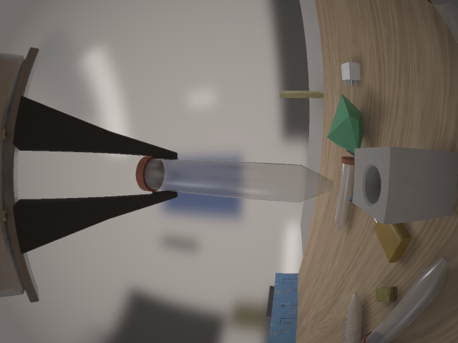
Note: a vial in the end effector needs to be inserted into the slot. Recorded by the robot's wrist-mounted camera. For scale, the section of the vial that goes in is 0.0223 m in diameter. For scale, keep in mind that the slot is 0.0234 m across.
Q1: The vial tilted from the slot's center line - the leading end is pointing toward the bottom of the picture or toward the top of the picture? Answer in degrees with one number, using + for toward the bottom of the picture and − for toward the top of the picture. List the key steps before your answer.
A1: Leading end at [332, 185]
50 mm back along its center line: [250, 180]
If it were straight, that would be at [249, 185]
The difference has a component of 5.0 px toward the top of the picture
At about 1.66 px/mm, that's 5.0 / 1.66 = 3.0 mm
Its back end leans asin(3.0 / 50) = 3° that way, so its leading end points toward the bottom of the picture
Answer: 3
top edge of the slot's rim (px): [370, 166]
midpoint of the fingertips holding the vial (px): [175, 174]
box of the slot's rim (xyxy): [363, 166, 380, 204]
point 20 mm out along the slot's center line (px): [343, 185]
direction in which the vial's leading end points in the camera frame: [0.96, 0.06, -0.26]
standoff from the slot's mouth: 27.1 mm
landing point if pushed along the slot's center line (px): [370, 185]
